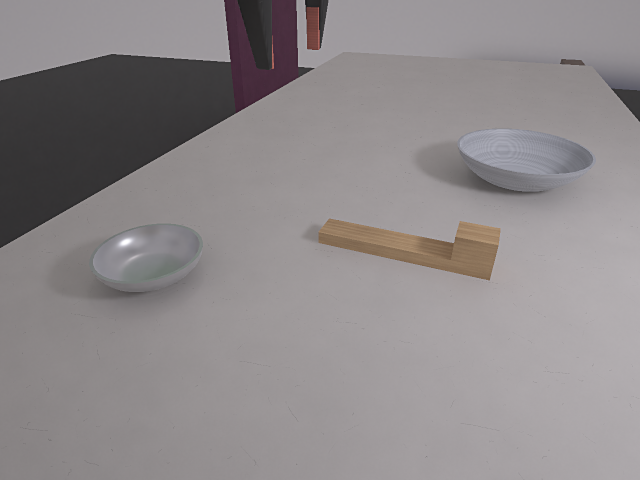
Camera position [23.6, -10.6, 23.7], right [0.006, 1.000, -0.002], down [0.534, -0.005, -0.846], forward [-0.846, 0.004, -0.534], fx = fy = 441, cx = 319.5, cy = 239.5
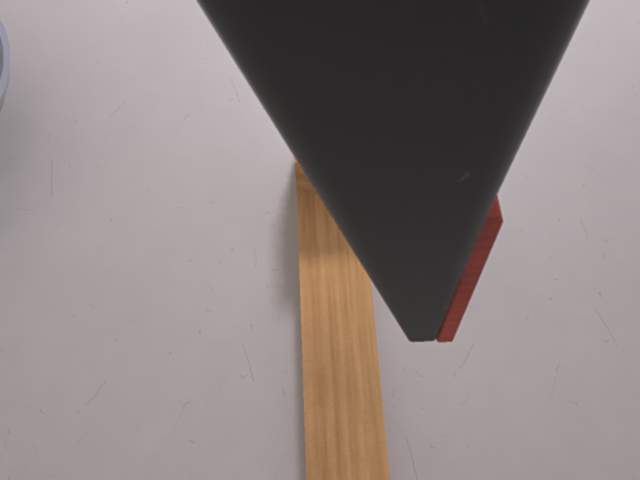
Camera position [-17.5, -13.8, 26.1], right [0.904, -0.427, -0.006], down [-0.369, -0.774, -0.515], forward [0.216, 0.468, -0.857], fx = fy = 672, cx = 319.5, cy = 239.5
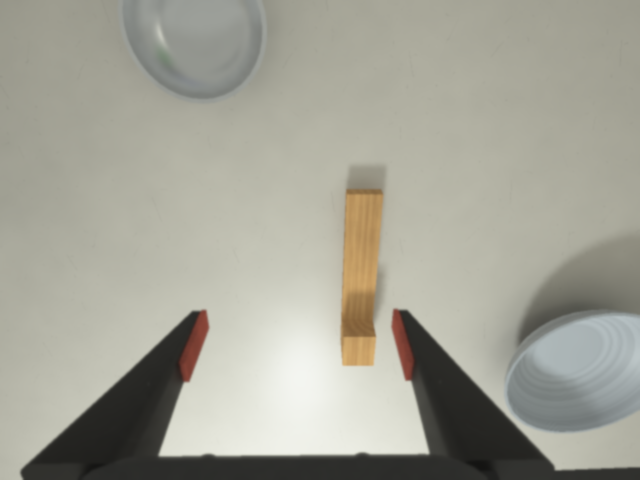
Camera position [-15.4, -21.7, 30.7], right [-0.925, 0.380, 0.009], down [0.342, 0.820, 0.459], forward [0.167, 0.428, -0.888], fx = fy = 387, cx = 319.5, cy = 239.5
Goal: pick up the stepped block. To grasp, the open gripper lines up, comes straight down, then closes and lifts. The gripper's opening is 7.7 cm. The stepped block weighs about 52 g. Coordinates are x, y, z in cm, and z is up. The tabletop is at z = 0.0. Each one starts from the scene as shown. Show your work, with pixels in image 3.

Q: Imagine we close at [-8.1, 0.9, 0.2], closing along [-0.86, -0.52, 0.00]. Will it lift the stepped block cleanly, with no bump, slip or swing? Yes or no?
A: Open fingertips: [313, 336] and [361, 285]
Their height above the table: 0.2 cm
Way in: a finger hits the stepped block at [360, 288].
Answer: No

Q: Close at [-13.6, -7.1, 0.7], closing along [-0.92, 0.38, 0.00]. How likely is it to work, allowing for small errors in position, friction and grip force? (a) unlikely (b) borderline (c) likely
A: Open fingertips: [317, 226] and [407, 226]
Their height above the table: 0.7 cm
Way in: clear.
The fingers overlap it by 0.6 cm from their tips.
Width at the pads: 2.9 cm
Once gripped, the pads press on it head-on.
Weight: about 52 g
Center of mass: [358, 295], 6.9 cm horizontally from the middle of where it's gripped
The pads can hold that.
Answer: c

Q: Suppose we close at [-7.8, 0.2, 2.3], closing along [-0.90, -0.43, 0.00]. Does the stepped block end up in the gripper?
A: Open fingertips: [304, 345] and [360, 295]
Their height above the table: 2.3 cm
Way in: clear.
Between the pads: nothing. They close 0.7 cm to the side of it.
Answer: No.

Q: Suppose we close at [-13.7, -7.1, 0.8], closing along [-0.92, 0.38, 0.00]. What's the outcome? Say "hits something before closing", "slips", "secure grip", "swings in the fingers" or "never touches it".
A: Open fingertips: [318, 225] and [408, 225]
Their height above the table: 0.8 cm
Way in: clear.
The fingers overlap it by 0.5 cm from their tips.
Width at the pads: 2.9 cm
Once gripped, the pads press on it head-on.
Weight: about 52 g
Center of mass: [358, 295], 7.0 cm horizontally from the middle of where it's gripped
The pads can hold that.
Answer: secure grip

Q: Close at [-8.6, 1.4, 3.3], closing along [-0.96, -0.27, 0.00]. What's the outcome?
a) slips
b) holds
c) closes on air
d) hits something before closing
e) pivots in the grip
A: Open fingertips: [312, 355] and [379, 314]
Their height above the table: 3.3 cm
Way in: clear.
The fingers overlap it by 0.4 cm from their tips.
They meet a corner or a slope.
That's too steep for friction to hold.
Answer: a

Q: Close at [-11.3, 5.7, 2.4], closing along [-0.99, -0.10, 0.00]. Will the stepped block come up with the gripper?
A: Open fingertips: [350, 366] and [423, 337]
Their height above the table: 2.4 cm
Way in: clear.
The fingers overlap it by 1.3 cm from their tips.
They only catch its edge, so the first finger pushes it aside.
Answer: No.
